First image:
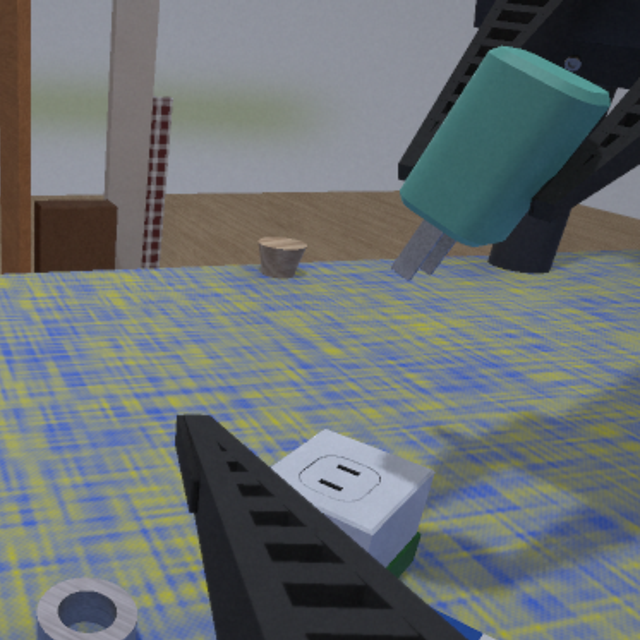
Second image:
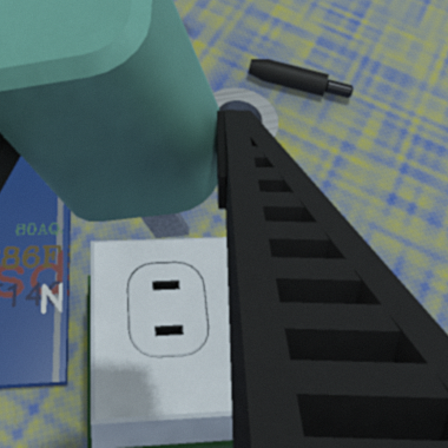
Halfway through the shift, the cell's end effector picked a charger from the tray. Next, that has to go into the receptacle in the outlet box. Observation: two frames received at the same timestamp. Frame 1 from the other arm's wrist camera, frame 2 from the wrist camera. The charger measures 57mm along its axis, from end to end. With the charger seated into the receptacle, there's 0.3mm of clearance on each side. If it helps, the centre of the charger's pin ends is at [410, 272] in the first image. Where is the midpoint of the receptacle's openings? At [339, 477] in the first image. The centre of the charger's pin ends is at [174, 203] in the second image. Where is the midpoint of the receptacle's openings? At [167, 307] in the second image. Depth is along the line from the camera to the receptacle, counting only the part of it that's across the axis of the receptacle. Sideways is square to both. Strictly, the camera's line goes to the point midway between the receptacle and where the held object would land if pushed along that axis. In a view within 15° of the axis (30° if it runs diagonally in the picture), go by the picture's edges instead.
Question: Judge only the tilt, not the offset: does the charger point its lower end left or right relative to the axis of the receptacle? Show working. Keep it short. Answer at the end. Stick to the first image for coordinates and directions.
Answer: Lower end at [410, 272]
50 mm back along its center line: [534, 98]
If it were straight, that would be at [459, 78]
The difference has a component of 78.4 px right
At about 4.53 px/mm, that's 78.4 / 4.53 = 17.3 mm
Its tail end leans asin(17.3 / 50) = 20° that way, so its lower end points left
Final answer: left
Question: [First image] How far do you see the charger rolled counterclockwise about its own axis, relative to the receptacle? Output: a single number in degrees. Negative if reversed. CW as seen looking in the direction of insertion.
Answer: -6
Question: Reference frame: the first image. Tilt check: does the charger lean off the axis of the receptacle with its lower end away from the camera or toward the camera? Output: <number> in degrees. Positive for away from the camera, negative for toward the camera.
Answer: 7
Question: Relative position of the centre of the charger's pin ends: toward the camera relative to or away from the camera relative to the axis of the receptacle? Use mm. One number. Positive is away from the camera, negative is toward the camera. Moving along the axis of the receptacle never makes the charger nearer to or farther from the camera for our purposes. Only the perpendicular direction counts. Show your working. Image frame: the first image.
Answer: The first image: lower end at [410, 272], receptacle at [339, 477]
The second image: lower end at [174, 203], receptacle at [167, 307]
Let g be the gap along the axis, d the offset away from the first image's camera, and s the offset to the right in the first image
s ≈ 6.0 mm
In the first image it looks 61.3 mm out along the axis: 0.87 g + 0.5 d - 0.01 s = 61.3
In the second image it looks 18.9 mm out along the axis: 0.38 g - 0.78 d - 0.5 s = 18.9
Solving: g = 67.7 mm, d = 4.9 mm
Final answer: 4.9
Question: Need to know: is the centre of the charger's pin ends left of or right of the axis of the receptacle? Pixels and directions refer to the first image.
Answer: right
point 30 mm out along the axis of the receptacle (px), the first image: [358, 394]
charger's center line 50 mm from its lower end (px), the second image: [67, 34]
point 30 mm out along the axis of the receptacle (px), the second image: [176, 257]
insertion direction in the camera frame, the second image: [-0.10, 0.61, 0.79]
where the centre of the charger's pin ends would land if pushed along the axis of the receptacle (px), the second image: [154, 333]
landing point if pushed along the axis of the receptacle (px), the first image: [360, 474]
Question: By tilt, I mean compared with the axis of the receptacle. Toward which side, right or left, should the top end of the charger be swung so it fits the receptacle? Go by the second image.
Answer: right
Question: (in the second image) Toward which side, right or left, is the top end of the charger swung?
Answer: left
